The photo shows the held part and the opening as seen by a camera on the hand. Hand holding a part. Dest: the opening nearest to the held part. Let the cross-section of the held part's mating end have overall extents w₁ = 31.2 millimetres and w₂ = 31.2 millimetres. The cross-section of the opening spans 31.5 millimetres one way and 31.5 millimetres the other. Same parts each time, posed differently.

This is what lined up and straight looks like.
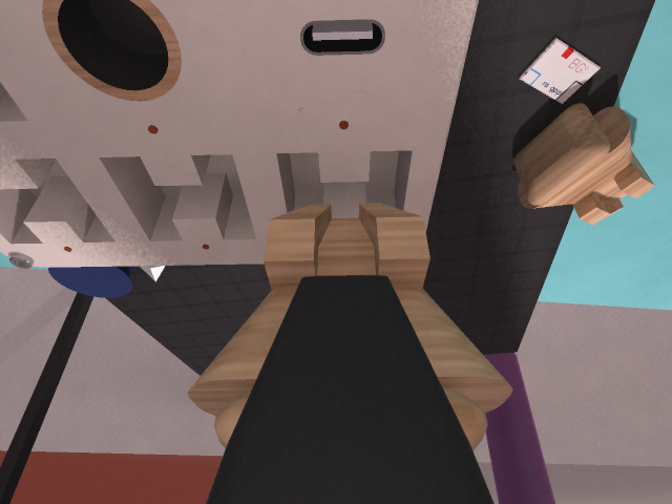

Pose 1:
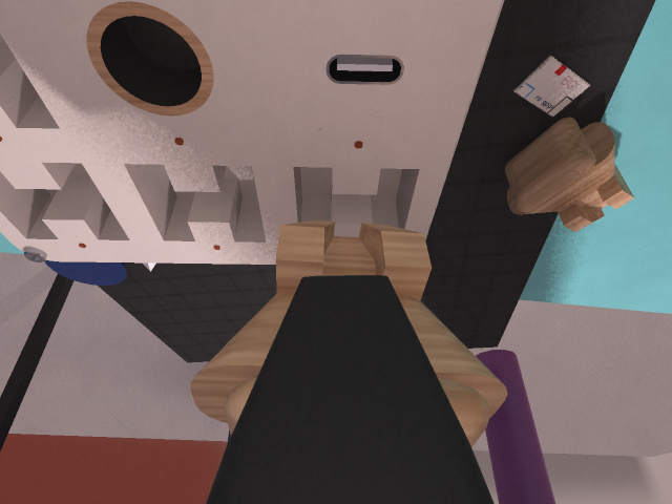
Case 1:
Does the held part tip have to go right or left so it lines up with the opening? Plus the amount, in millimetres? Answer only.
2.4 mm right
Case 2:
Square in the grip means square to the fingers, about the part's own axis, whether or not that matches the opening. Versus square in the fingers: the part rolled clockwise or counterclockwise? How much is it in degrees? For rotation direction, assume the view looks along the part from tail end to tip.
6 deg clockwise
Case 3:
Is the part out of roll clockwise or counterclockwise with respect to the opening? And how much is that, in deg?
3 deg clockwise
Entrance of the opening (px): (353, 210)

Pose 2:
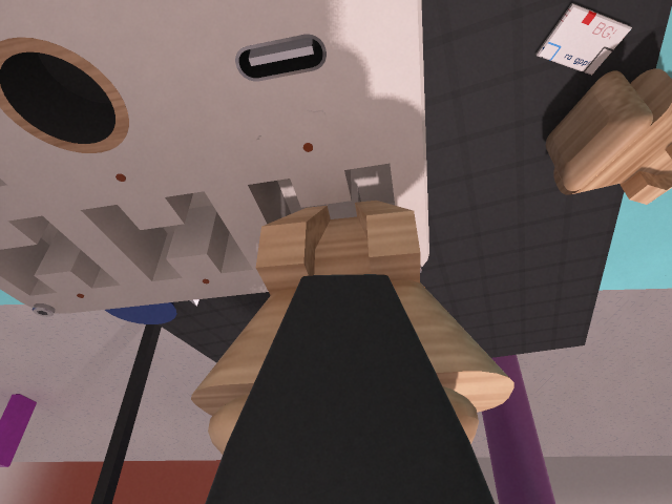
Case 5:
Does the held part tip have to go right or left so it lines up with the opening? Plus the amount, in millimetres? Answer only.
3.4 mm left
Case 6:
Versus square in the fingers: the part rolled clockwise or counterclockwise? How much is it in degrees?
7 deg counterclockwise
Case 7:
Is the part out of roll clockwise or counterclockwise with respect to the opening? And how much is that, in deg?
2 deg clockwise
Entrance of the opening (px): (331, 221)

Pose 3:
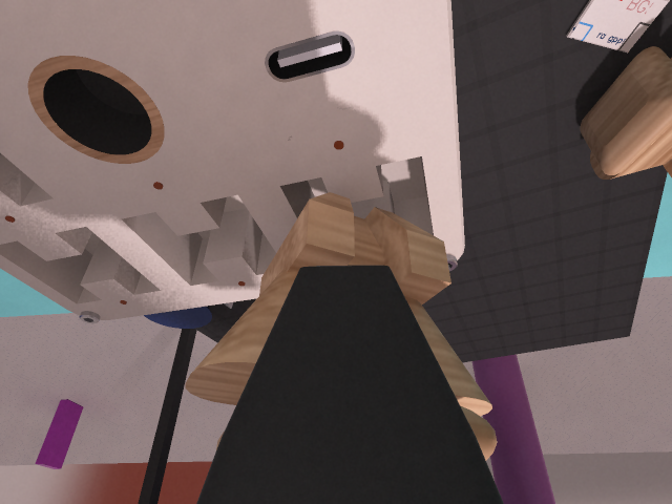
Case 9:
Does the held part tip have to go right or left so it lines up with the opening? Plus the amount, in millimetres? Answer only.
4.4 mm right
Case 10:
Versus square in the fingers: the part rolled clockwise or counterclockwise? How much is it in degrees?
27 deg clockwise
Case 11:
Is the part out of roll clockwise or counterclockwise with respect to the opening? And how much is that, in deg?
41 deg clockwise
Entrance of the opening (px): (364, 218)

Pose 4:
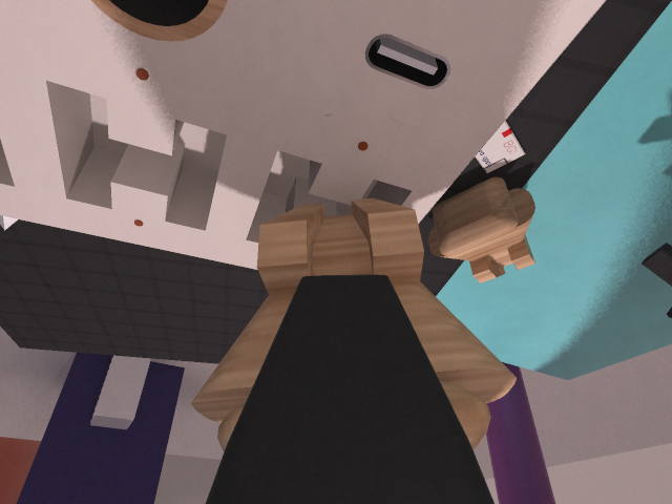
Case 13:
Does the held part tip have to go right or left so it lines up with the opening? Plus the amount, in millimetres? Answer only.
4.1 mm left
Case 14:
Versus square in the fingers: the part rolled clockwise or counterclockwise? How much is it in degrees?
4 deg counterclockwise
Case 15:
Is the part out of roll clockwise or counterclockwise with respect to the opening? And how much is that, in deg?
27 deg counterclockwise
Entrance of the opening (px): (323, 217)

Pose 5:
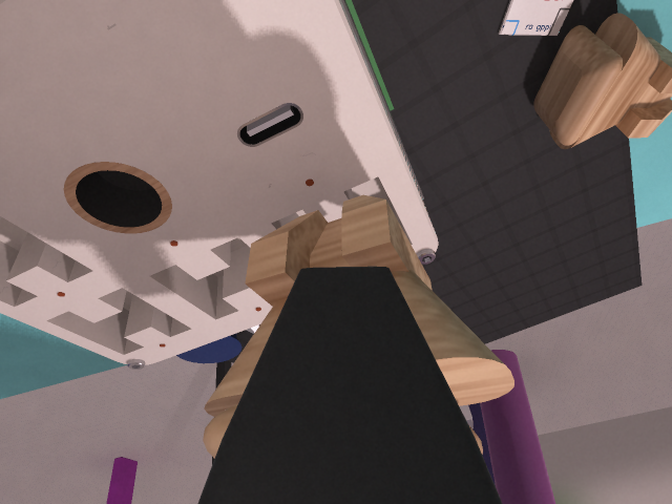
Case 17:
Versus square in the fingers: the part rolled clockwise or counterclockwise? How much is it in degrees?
24 deg counterclockwise
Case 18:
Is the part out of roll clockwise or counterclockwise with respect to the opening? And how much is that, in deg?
1 deg counterclockwise
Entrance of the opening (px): (346, 234)

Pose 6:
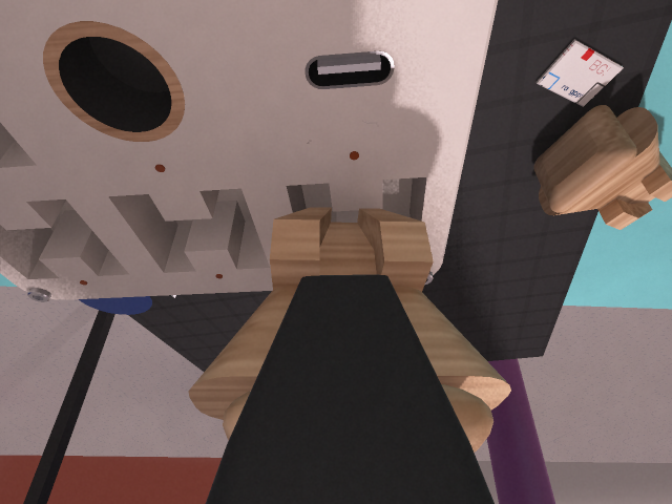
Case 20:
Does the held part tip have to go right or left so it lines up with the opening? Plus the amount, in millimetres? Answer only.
3.9 mm right
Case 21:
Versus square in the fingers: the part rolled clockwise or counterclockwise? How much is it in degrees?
5 deg clockwise
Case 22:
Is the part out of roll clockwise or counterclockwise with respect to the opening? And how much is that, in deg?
8 deg clockwise
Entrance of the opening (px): (358, 227)

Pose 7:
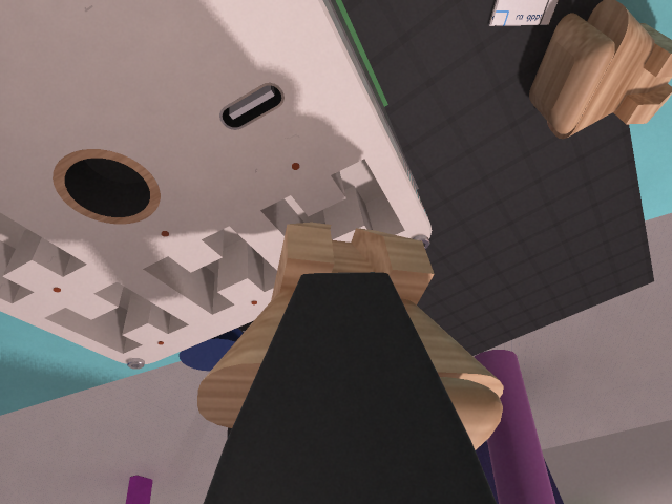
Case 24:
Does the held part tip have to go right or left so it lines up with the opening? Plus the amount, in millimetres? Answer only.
1.8 mm right
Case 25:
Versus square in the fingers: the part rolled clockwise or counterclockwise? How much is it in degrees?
16 deg clockwise
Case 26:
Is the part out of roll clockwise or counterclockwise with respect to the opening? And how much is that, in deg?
41 deg clockwise
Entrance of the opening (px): (337, 221)
